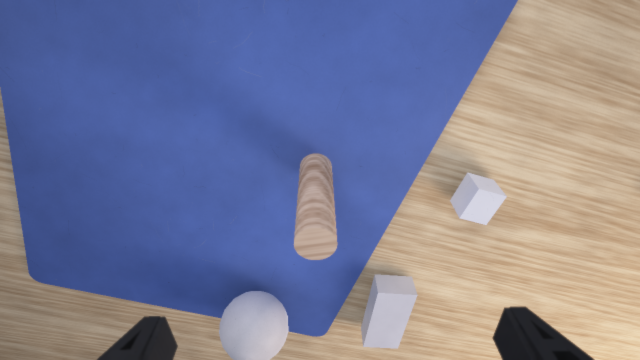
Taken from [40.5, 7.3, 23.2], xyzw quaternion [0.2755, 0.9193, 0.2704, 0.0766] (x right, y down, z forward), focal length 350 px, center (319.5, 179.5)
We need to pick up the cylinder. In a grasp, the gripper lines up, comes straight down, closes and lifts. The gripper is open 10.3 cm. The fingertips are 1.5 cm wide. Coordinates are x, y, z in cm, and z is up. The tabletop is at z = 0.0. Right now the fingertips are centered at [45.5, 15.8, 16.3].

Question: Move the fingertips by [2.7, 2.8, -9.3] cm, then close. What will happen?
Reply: It's held firmly, and lifts cleanly.

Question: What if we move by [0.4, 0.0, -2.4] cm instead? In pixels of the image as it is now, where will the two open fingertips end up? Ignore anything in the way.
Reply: [187, 276] and [459, 269]

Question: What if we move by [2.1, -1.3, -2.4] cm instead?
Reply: [128, 274] and [402, 266]

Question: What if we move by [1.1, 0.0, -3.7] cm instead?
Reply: [184, 259] and [433, 252]
